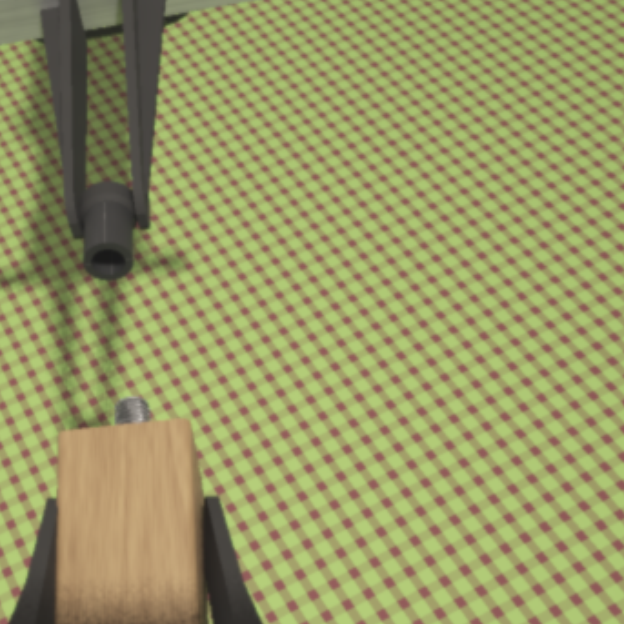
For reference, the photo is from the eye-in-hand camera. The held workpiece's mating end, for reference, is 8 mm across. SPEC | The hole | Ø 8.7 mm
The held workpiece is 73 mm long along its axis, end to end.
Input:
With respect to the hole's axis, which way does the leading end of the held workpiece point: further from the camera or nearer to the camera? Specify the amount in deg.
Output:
0 deg
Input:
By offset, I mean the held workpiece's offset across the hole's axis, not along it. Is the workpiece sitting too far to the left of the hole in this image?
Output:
No
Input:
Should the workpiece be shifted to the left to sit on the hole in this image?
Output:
Yes
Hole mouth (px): (108, 262)
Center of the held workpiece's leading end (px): (132, 406)
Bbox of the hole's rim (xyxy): [91, 249, 125, 274]
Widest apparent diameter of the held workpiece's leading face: 35 px
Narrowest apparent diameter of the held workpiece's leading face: 21 px
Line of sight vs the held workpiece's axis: 52 deg
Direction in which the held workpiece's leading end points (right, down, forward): [0.00, -0.78, 0.62]
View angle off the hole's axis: 42 deg
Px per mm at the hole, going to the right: 3.9
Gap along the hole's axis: 46.8 mm
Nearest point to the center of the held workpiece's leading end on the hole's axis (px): (107, 406)
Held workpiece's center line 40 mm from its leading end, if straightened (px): (134, 569)
